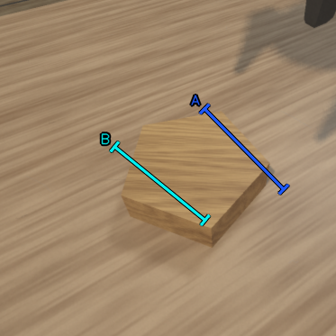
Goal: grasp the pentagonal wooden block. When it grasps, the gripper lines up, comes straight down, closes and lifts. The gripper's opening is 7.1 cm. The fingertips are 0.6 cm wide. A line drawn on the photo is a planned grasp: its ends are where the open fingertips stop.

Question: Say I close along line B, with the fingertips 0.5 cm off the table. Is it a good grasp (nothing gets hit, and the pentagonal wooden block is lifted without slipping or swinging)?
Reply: No
